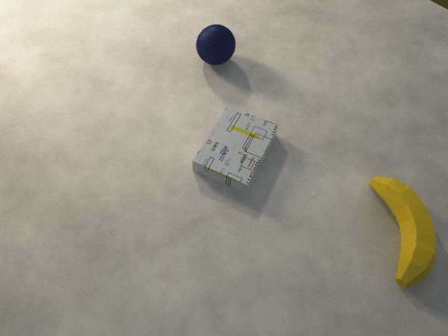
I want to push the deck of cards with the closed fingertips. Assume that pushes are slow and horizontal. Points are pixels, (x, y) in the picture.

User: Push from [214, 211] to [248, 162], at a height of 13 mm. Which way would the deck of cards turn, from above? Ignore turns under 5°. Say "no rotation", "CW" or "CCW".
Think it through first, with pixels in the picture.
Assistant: In the picture, it goes mostly up.
The center of mass is at [236, 147].
The push's line passes right of the center of mass.
Pushing up, right of the center of mass, turns it counterclockwise.
Answer: CCW
